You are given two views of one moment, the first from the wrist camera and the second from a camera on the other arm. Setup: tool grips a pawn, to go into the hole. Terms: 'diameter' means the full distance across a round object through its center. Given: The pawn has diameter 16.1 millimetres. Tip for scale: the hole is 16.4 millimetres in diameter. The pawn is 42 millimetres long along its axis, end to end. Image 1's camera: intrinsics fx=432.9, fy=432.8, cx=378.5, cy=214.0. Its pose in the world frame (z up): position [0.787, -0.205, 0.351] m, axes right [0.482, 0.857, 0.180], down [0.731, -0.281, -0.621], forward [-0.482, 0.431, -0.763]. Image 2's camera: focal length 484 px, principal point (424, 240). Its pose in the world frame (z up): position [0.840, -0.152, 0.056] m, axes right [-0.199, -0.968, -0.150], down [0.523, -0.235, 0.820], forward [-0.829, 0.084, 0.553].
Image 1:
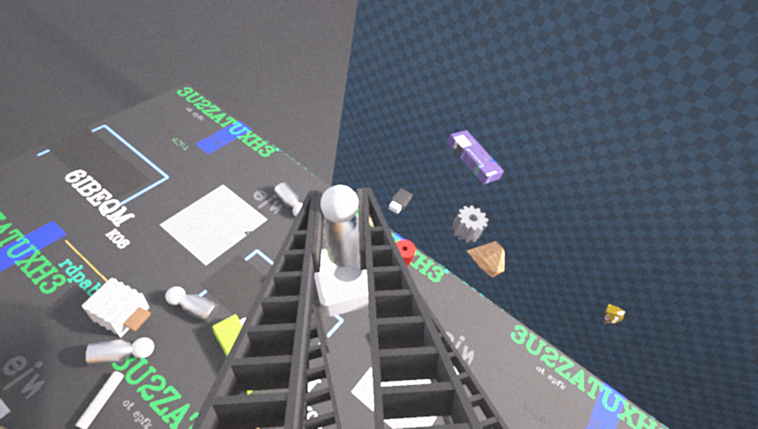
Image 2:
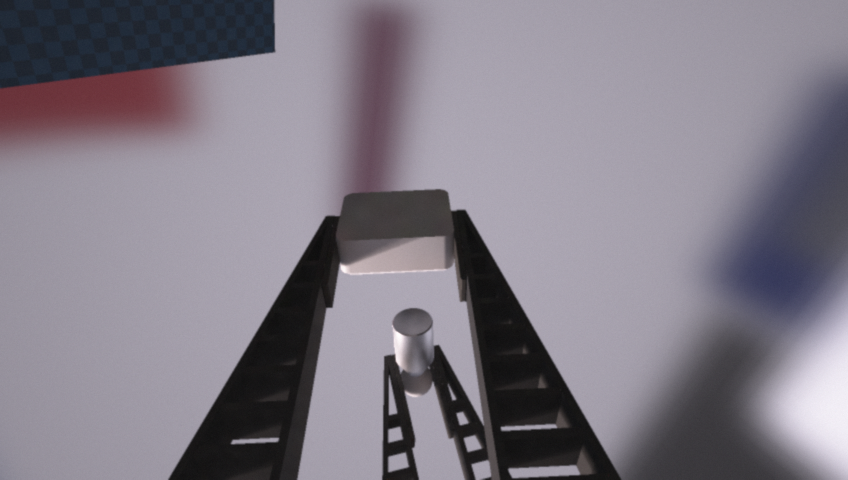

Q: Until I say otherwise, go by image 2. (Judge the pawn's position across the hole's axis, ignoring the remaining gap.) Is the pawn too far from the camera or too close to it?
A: Too close to the camera, by 8.0 mm.
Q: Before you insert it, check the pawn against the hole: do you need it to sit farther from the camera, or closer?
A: Farther
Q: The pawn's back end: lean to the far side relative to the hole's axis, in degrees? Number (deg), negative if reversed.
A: 0
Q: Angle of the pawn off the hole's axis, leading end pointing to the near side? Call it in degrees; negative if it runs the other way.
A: 0
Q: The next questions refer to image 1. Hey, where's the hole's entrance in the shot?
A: (347, 268)
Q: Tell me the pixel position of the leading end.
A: (345, 251)
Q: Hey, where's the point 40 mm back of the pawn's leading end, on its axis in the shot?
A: (338, 196)
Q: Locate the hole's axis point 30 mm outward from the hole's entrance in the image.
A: (343, 236)
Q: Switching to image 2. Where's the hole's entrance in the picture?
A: (404, 249)
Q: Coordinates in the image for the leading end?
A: (412, 320)
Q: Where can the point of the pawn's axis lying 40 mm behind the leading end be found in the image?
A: (416, 386)
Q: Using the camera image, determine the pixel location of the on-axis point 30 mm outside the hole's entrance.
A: (409, 308)
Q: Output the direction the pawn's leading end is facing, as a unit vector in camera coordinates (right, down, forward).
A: [-0.03, -0.82, -0.57]
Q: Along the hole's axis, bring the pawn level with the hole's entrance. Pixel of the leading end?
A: (408, 261)
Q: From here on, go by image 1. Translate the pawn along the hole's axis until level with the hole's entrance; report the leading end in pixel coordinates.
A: (348, 282)
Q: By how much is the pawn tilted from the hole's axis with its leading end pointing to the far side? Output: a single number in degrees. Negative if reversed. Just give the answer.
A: 0
